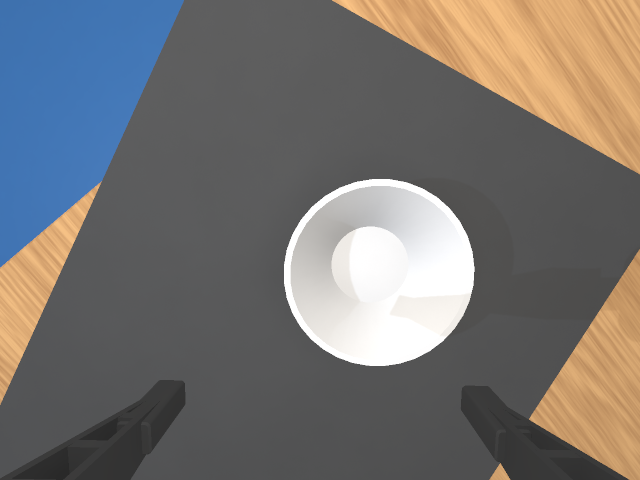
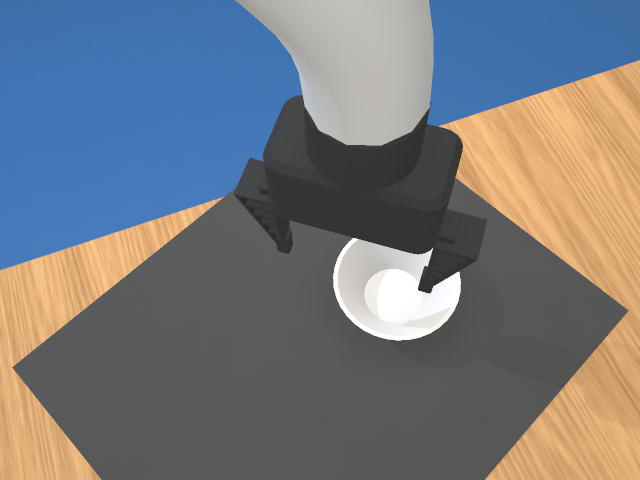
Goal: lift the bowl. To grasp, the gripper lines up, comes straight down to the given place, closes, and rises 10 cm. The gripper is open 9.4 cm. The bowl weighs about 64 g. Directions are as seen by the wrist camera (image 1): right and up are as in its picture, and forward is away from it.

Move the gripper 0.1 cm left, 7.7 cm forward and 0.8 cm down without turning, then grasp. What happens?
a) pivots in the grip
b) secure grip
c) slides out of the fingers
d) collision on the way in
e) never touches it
d

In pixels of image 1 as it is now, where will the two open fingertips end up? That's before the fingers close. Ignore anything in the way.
(241, 341) and (398, 344)

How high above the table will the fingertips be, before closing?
2.3 cm

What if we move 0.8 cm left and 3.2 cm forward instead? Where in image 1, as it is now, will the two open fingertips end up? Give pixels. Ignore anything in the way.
(200, 357) and (410, 360)

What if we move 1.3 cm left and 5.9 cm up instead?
(149, 222) and (423, 225)

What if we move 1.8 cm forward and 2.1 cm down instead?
(205, 423) and (439, 428)
